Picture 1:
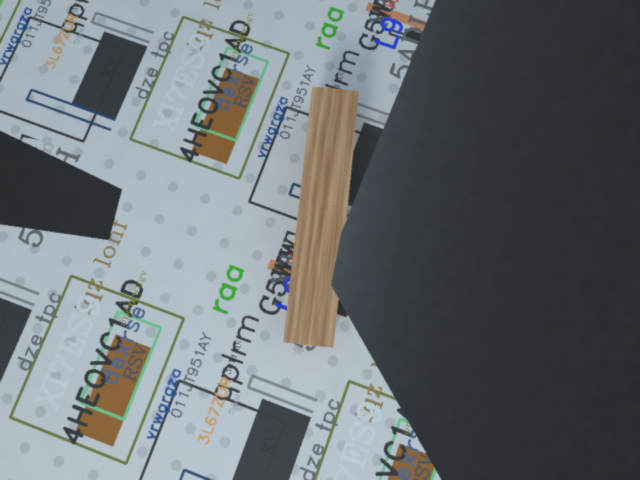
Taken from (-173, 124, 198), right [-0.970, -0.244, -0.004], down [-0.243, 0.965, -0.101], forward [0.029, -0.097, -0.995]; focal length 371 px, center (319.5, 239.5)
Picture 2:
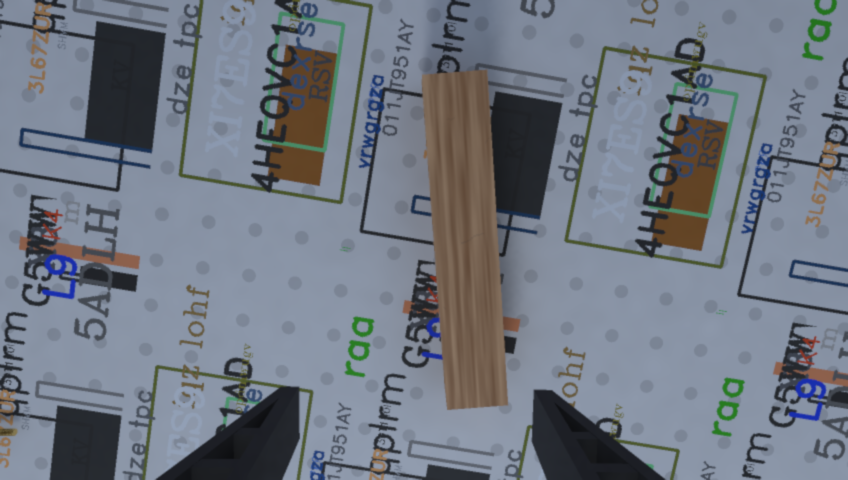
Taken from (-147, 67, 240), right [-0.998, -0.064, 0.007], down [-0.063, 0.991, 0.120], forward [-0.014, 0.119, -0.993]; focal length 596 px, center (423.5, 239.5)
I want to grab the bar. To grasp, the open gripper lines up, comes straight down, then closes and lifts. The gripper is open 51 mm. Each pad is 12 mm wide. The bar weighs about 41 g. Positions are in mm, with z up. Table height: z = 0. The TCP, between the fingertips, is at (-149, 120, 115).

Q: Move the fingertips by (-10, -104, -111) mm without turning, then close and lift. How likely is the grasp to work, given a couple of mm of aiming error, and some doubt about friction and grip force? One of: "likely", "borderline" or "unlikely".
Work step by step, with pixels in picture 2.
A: Open fingertips: (395, 37) and (528, 39)
Their height above the table: 4 mm
Way in: clear.
Between the pads: nothing. They close 9 mm to the side of it.
Answer: unlikely
